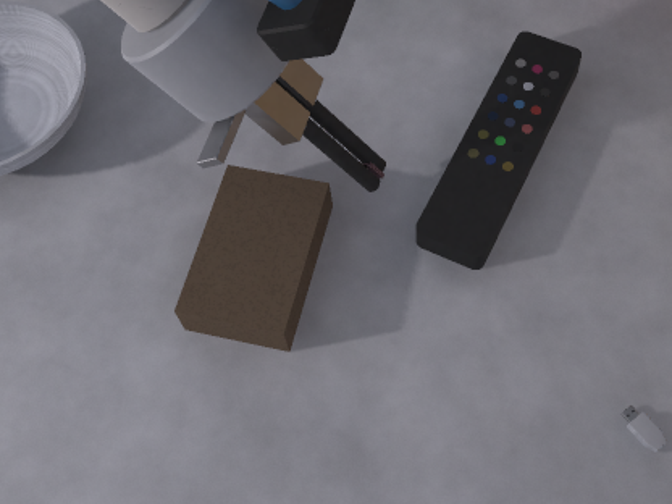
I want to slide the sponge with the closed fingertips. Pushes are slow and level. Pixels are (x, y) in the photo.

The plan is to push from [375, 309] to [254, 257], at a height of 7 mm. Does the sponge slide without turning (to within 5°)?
Yes.
